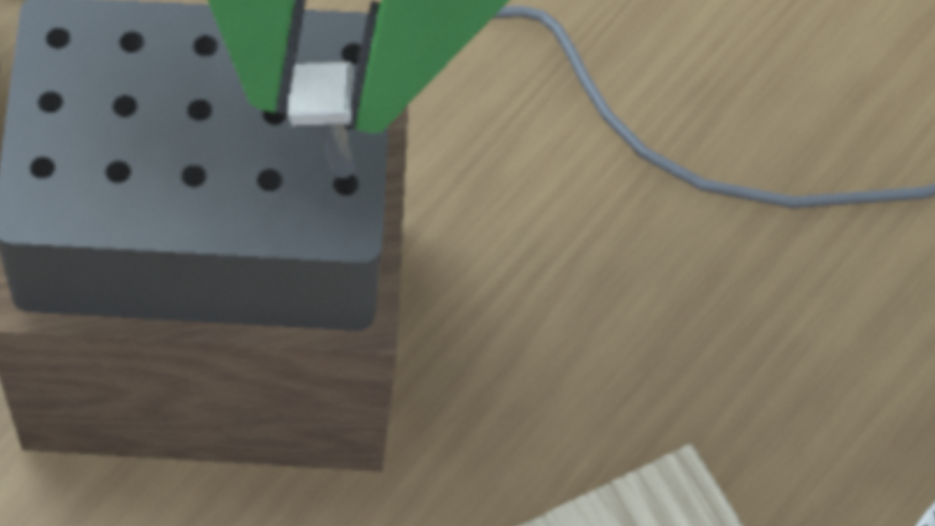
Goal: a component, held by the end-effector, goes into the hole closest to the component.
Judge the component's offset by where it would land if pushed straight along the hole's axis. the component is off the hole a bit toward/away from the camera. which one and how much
away, 2 mm
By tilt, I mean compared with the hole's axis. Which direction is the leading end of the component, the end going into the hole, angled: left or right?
right
